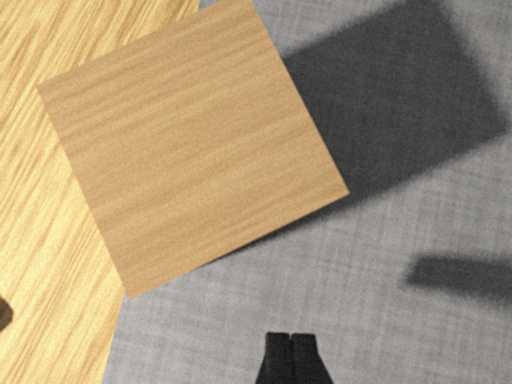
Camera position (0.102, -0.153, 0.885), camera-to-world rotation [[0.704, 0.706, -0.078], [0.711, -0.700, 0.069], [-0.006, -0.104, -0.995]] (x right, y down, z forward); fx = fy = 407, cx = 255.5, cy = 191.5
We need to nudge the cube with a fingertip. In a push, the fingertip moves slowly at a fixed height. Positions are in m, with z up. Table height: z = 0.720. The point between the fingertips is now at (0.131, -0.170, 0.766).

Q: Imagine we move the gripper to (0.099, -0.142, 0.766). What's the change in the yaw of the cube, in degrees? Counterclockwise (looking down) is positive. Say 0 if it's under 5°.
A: 13

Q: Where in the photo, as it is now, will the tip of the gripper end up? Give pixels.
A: (279, 199)

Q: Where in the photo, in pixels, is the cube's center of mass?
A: (205, 160)
